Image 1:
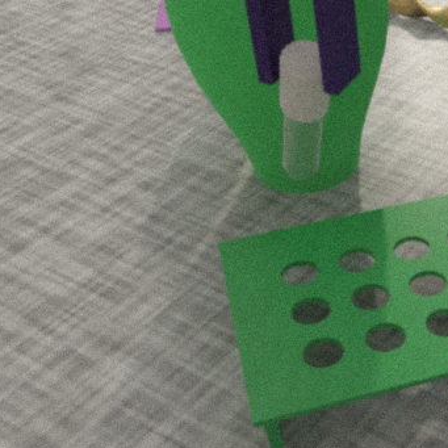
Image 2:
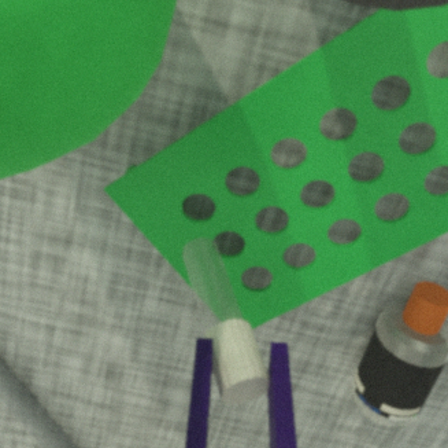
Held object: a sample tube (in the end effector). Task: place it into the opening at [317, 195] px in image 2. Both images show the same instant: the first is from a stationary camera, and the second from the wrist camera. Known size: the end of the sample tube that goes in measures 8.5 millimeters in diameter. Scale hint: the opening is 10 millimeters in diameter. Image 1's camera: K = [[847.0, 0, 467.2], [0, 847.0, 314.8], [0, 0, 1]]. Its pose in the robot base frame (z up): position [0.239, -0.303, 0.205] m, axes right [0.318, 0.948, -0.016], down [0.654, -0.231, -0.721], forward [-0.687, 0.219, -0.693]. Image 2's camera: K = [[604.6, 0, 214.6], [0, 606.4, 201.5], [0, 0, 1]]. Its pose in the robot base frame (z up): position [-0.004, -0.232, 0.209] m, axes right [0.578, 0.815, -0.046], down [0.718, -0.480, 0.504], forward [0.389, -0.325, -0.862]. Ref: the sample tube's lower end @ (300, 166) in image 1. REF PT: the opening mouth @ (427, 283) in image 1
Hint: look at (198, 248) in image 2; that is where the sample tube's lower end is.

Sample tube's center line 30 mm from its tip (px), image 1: (305, 86)
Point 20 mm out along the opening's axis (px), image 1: (424, 222)
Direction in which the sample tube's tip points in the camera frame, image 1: [-0.21, 0.42, 0.89]
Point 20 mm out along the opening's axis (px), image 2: (325, 234)
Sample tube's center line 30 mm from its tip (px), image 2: (234, 355)
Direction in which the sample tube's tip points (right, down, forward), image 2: [-0.27, -0.70, 0.66]
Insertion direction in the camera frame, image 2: [0.05, -0.50, 0.86]
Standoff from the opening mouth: 29.5 mm
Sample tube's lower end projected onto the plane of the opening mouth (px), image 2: (205, 188)
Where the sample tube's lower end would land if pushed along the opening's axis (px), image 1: (317, 258)

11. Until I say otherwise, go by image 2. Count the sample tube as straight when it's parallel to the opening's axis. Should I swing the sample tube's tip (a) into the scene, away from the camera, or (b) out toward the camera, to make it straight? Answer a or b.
a

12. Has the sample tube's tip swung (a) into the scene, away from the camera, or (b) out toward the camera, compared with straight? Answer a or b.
b

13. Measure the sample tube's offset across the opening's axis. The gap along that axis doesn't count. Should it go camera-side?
No.

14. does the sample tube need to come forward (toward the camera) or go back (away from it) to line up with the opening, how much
back, 3.7 mm

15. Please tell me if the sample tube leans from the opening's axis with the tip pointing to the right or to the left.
Left

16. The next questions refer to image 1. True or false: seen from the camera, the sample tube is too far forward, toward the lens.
False

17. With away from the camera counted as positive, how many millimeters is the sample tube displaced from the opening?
15.1 mm
